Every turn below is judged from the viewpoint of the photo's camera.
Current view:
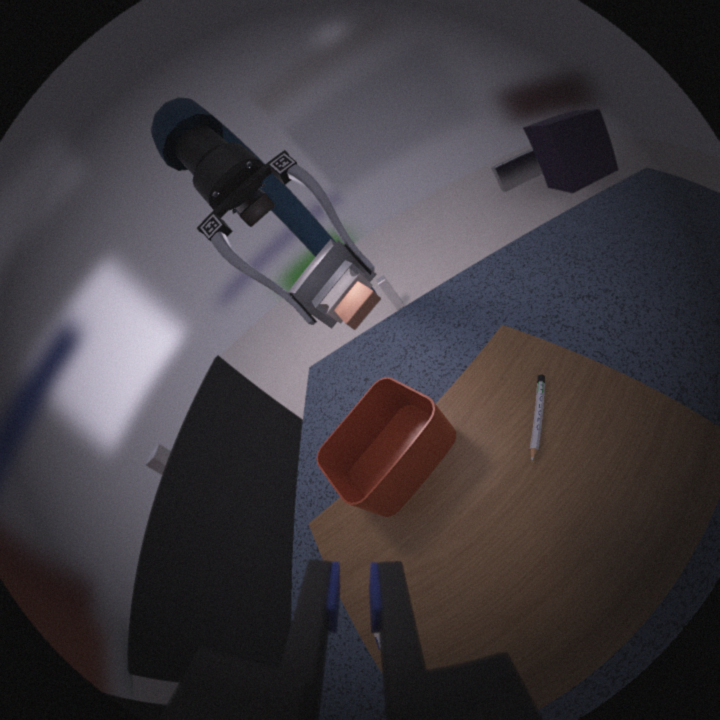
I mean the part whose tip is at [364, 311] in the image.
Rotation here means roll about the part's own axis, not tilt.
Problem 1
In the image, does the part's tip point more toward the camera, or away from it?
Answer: toward
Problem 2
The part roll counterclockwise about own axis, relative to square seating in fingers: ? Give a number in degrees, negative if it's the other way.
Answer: 10
